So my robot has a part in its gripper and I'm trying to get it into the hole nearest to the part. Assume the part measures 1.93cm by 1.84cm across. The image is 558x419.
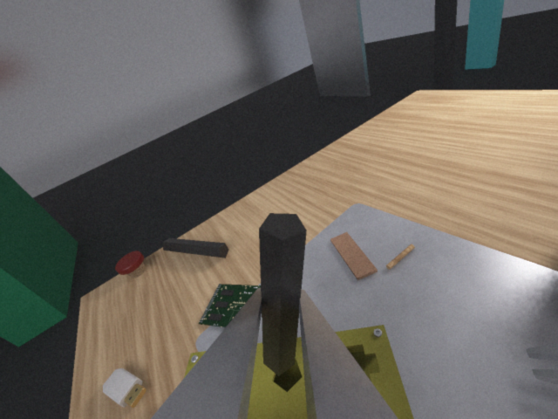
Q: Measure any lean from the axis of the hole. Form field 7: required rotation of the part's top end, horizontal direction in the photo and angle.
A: Left, 18.7°

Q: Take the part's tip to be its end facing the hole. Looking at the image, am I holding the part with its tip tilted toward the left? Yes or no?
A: Yes

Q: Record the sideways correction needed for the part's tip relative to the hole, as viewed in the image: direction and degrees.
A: Right, 18.7°

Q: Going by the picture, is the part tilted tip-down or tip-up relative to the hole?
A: tip-down

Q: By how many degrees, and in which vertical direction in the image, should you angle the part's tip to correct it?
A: 2.5° up
